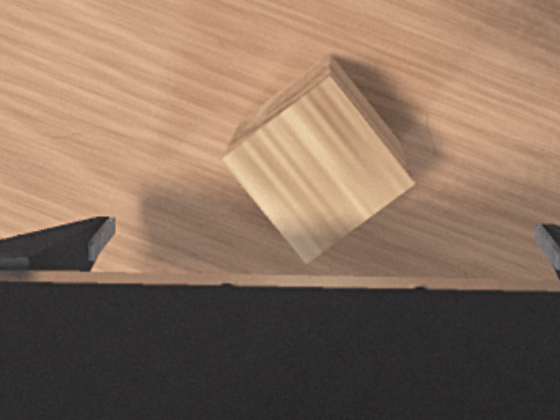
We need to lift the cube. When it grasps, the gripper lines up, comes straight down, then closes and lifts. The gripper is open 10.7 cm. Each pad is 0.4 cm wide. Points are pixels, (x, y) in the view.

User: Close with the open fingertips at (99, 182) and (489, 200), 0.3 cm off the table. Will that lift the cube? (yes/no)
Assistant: no
